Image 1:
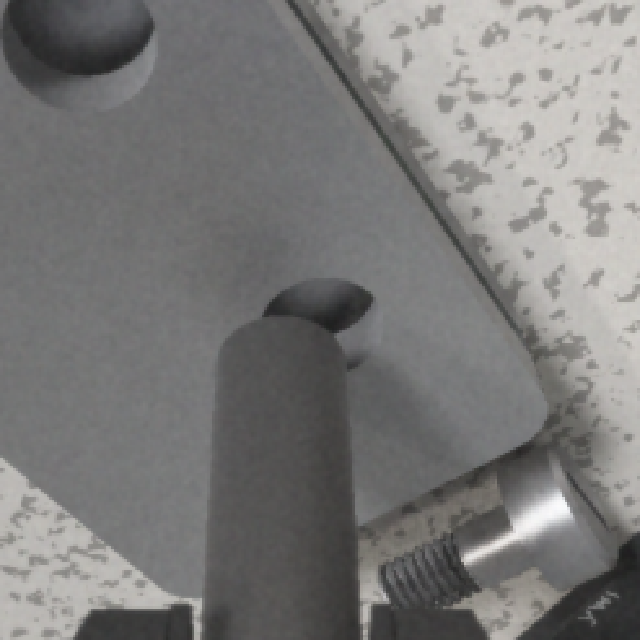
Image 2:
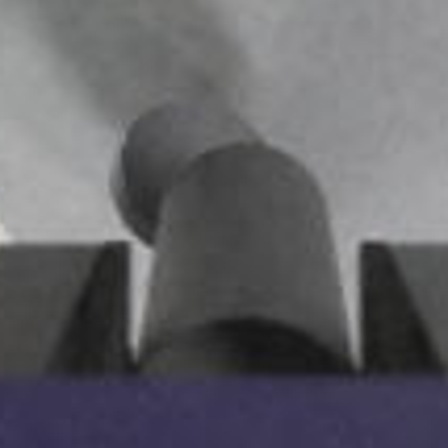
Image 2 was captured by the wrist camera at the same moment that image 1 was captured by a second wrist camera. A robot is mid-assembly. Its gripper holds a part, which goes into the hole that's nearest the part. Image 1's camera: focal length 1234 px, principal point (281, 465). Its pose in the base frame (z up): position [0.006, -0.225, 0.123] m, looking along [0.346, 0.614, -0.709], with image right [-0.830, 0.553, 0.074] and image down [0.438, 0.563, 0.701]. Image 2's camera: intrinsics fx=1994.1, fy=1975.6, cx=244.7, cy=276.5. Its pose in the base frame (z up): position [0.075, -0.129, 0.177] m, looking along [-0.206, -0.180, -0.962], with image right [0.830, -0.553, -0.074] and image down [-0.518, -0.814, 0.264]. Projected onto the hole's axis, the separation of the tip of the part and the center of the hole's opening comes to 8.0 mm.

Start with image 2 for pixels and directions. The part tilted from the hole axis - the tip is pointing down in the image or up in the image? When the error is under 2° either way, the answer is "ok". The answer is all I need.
ok

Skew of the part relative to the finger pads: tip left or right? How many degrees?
0°

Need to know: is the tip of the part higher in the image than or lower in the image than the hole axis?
lower

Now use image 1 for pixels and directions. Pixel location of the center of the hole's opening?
(321, 329)

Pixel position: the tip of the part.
(281, 368)

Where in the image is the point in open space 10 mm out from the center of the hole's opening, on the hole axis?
(331, 391)

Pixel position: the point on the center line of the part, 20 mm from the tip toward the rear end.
(281, 512)

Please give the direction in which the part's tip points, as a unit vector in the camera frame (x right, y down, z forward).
[0.00, -0.70, 0.71]

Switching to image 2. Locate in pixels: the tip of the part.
(245, 225)

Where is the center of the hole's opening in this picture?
(192, 181)

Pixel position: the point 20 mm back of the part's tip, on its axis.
(245, 296)

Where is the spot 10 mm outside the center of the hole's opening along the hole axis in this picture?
(179, 209)

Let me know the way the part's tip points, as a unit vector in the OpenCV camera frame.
[0.00, -0.27, 0.96]

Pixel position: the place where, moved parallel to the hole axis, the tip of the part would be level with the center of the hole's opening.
(252, 202)

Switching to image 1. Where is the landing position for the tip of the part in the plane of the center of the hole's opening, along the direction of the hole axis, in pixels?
(275, 319)
